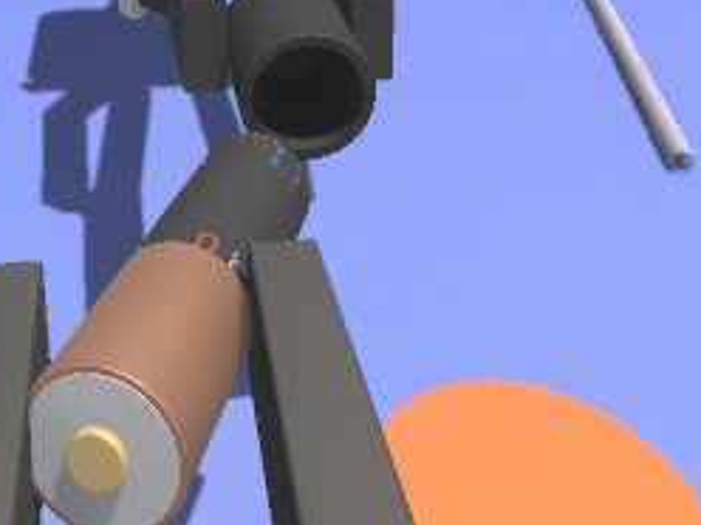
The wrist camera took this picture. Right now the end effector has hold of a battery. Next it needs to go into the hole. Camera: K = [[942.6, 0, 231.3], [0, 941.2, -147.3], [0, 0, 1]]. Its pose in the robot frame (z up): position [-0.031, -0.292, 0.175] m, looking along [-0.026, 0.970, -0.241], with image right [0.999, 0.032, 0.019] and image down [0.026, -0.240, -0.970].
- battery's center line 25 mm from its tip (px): (215, 255)
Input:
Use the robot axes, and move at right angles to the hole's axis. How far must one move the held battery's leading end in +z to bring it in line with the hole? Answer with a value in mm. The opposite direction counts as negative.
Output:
+9.2
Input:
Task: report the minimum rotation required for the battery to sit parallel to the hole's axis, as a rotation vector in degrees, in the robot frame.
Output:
[8, 1, 22]
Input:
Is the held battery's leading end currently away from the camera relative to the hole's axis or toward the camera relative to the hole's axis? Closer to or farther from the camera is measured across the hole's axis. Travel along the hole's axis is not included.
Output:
away
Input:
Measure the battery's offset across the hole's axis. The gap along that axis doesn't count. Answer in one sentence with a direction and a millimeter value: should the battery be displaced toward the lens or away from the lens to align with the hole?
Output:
It should be displaced 5.1 mm toward the lens.
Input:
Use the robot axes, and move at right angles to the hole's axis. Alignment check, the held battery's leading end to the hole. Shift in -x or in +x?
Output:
+x
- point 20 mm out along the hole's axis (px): (329, 153)
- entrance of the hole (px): (308, 98)
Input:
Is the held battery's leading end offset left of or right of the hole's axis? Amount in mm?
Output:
left, 14.7 mm
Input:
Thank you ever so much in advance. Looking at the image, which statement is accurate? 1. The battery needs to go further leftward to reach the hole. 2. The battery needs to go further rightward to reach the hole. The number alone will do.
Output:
2
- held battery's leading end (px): (254, 188)
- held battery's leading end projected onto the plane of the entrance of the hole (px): (244, 143)
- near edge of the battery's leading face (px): (242, 132)
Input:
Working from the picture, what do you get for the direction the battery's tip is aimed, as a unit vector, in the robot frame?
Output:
[0.24, 0.96, -0.14]
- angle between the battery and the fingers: 26°
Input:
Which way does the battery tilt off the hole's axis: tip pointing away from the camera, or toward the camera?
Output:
away
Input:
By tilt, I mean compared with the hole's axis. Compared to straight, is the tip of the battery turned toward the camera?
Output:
No
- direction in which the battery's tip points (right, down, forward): [0.27, -0.09, 0.96]
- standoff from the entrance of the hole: 15.5 mm
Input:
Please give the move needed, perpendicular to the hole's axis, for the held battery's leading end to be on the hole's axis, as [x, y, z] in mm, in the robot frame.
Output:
[12.5, 1.9, 9.2]
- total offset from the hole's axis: 15.6 mm
